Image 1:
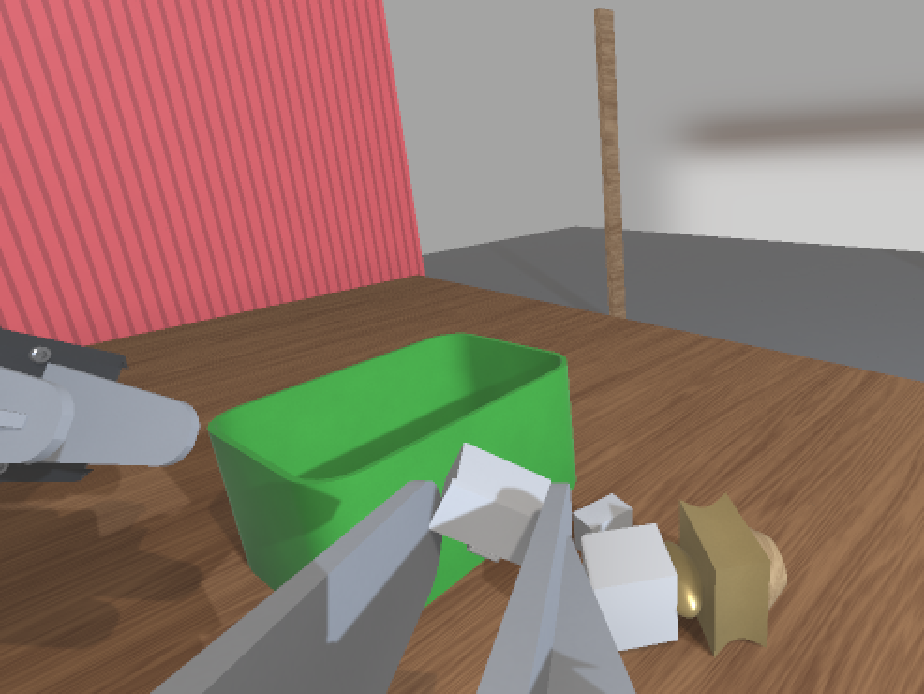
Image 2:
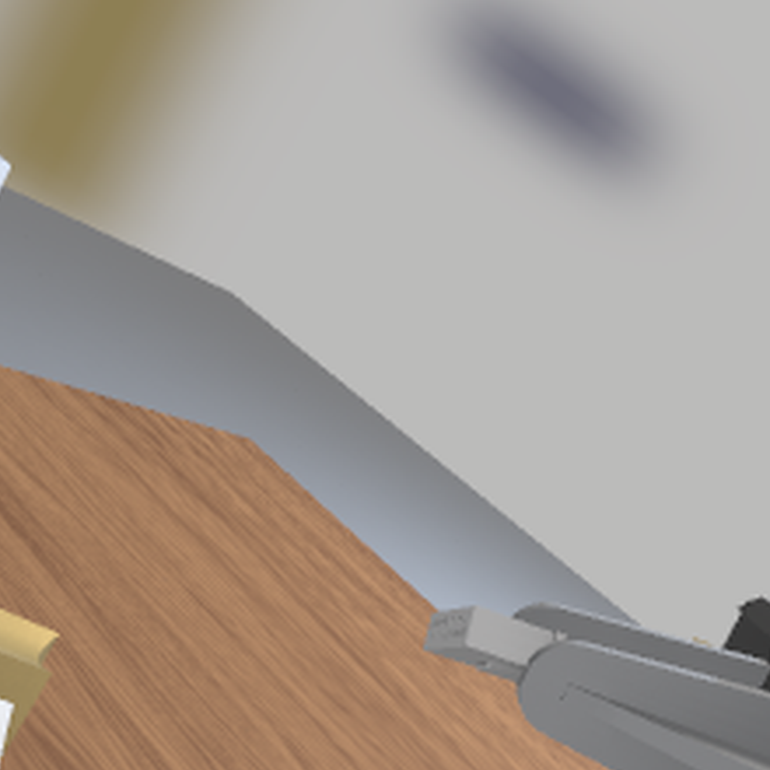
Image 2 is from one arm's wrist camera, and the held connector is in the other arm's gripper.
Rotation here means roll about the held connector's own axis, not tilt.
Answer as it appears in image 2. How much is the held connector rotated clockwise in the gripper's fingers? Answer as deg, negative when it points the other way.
-28.3

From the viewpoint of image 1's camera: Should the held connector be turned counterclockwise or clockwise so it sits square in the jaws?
counterclockwise

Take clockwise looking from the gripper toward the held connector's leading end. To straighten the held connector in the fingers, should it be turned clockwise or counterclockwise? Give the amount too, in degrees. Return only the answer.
28.3° counterclockwise
